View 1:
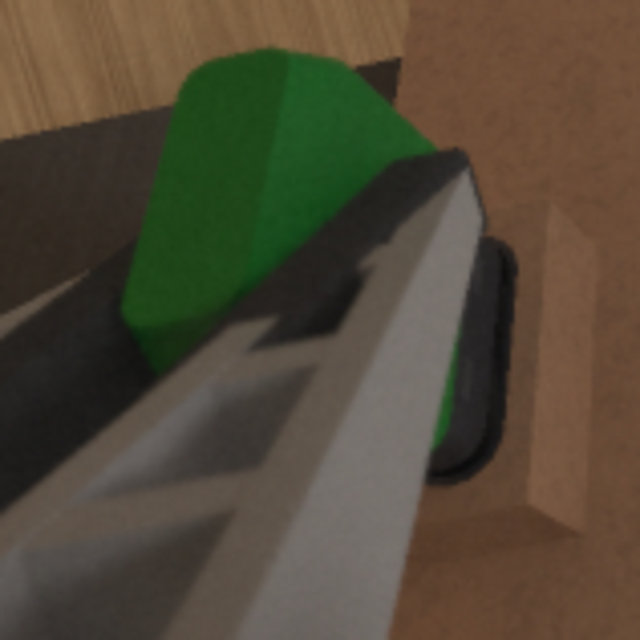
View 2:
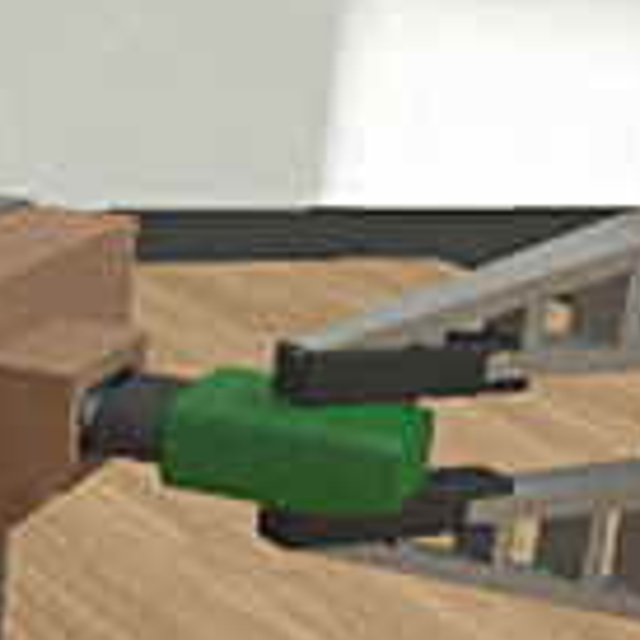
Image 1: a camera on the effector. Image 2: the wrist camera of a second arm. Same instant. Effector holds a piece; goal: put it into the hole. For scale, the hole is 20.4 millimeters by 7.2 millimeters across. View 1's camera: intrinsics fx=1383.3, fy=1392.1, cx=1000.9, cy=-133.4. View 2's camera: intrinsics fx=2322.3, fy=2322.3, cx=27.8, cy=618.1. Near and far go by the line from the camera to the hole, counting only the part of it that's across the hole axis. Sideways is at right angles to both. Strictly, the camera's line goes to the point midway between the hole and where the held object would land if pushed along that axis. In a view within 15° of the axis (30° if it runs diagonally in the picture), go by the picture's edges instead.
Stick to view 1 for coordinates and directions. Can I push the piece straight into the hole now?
Yes. It's lined up and straight, so guide it straight in.
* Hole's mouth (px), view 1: (463, 355)
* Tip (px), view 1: (456, 350)
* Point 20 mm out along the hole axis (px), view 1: (344, 270)
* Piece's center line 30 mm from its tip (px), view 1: (256, 211)
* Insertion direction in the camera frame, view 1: [0.16, 0.60, 0.78]
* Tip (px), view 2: (119, 411)
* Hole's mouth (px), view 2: (108, 410)
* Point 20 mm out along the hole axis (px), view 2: (271, 436)
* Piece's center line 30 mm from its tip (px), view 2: (367, 453)
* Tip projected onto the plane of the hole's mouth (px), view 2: (108, 409)
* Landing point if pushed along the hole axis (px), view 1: (463, 355)
